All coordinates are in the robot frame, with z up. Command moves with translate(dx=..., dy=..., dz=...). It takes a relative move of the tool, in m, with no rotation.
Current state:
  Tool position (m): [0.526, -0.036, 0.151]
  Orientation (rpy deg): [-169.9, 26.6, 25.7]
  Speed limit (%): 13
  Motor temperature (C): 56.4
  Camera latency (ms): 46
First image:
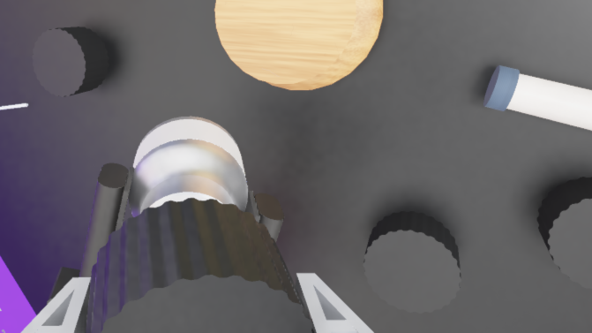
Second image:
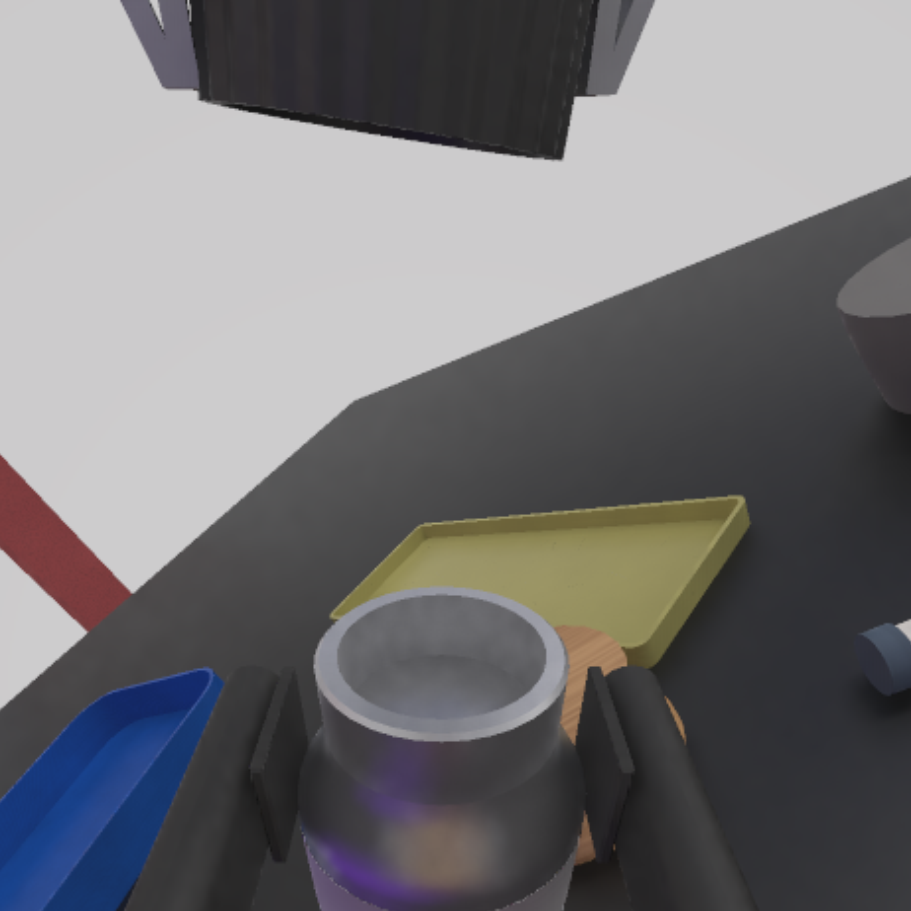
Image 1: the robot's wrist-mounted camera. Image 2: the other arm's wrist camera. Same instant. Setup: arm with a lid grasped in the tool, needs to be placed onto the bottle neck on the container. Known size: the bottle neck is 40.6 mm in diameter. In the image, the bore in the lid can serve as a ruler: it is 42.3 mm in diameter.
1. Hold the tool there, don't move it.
translate(dx=0.000, dy=0.000, dz=0.000)
